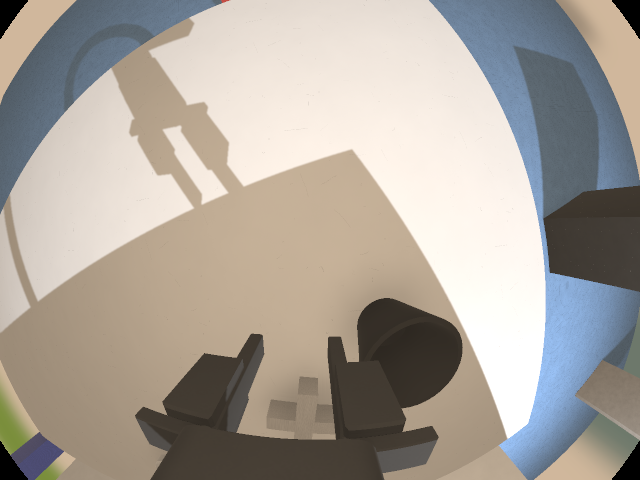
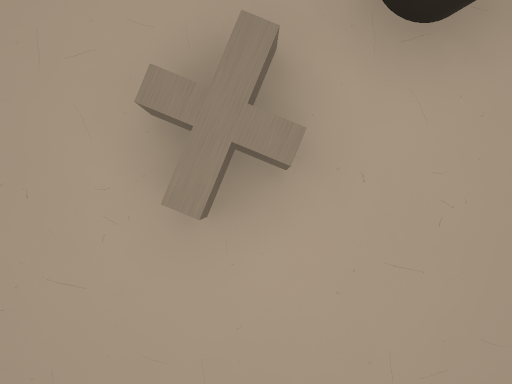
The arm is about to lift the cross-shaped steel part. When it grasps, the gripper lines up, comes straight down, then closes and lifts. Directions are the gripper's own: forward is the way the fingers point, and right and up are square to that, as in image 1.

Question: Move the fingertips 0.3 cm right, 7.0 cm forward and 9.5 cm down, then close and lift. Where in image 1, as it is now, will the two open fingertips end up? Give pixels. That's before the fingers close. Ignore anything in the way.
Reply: [288, 394] and [324, 395]

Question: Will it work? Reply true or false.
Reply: true
